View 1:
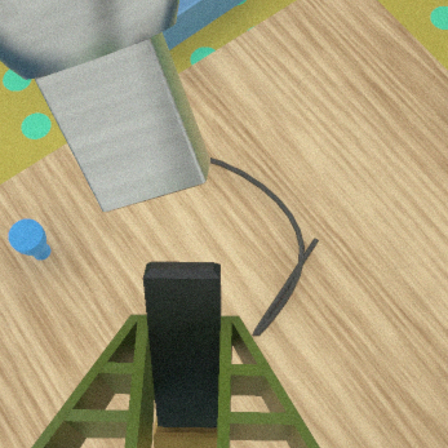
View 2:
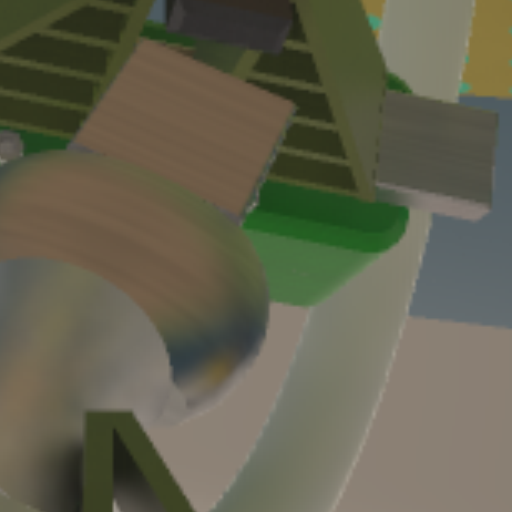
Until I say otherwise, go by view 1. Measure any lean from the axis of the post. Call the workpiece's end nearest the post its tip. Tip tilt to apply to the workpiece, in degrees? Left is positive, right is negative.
+18.7°

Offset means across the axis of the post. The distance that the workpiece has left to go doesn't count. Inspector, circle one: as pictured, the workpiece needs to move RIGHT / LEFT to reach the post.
Right

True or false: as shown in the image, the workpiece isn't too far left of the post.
False

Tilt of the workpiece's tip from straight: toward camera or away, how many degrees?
Toward, 2.4°

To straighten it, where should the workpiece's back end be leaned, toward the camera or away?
It should be leaned toward the camera.
